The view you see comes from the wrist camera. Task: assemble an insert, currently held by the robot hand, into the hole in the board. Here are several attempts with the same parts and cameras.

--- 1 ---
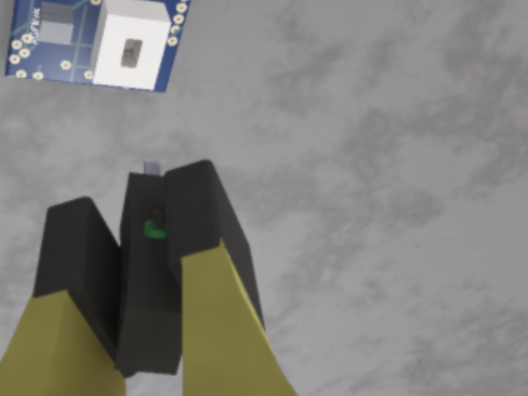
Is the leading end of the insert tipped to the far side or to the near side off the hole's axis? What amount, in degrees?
Far side, 2°
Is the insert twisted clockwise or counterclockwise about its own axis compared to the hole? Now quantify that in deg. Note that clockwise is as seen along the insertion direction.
Counterclockwise, 4°
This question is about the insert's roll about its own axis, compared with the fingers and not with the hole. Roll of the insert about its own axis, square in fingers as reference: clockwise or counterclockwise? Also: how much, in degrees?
Clockwise, 30°
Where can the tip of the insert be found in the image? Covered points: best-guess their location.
(149, 170)

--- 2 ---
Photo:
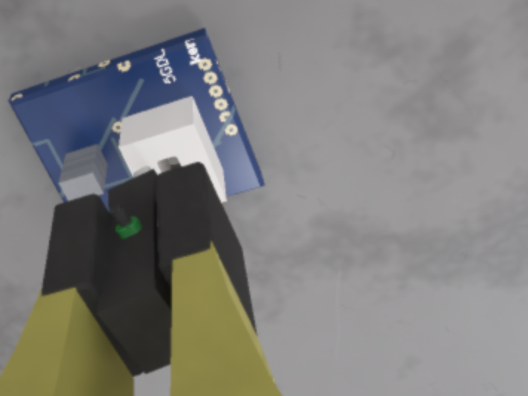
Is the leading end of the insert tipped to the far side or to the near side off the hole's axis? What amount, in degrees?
Far side, 1°
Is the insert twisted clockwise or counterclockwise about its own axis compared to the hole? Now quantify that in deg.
Counterclockwise, 8°
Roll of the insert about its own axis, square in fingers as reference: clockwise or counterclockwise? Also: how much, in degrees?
Counterclockwise, 8°
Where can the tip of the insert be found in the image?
(149, 176)

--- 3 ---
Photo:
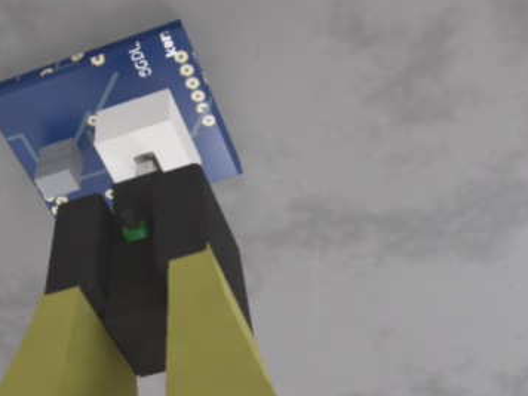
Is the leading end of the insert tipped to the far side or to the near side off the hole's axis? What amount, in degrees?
0°
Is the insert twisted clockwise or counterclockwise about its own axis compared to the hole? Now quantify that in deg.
0°
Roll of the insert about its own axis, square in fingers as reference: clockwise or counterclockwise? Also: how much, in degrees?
0°
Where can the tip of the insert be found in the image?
(149, 170)

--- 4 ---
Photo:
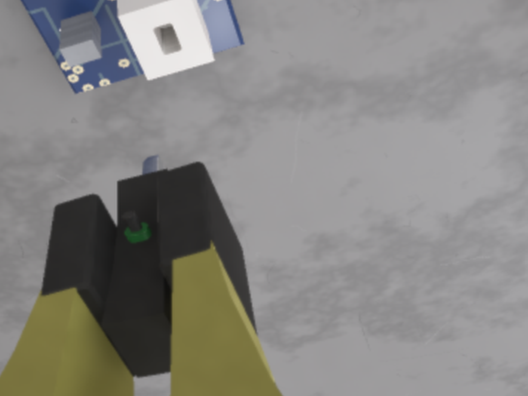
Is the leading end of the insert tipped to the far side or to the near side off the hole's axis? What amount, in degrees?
Far side, 7°
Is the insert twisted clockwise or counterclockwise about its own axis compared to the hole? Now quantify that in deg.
Counterclockwise, 2°
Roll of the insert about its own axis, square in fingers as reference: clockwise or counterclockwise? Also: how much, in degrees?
0°
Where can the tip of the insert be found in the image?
(157, 165)

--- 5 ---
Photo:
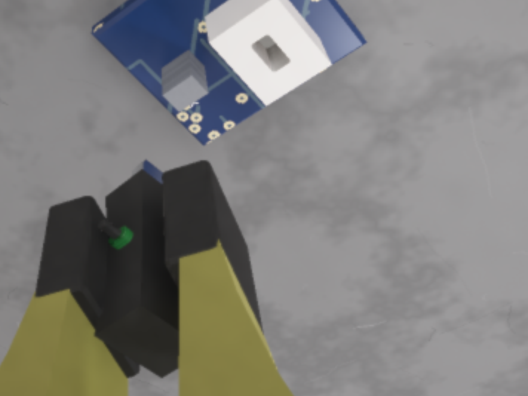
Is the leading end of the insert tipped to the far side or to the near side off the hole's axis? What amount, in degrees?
0°
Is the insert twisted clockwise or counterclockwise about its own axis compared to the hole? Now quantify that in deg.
Counterclockwise, 5°
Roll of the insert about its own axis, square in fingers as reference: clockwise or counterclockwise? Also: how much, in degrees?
Counterclockwise, 23°
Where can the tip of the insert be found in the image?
(150, 169)

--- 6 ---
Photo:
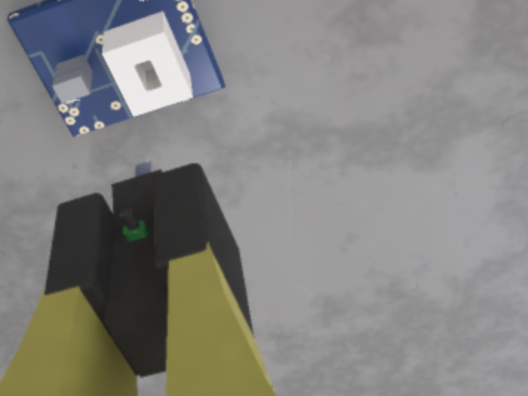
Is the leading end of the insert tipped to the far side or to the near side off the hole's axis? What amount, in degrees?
0°
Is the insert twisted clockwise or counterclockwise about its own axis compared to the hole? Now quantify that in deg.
0°
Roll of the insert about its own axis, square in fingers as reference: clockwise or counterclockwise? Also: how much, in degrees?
0°
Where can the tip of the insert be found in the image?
(149, 170)
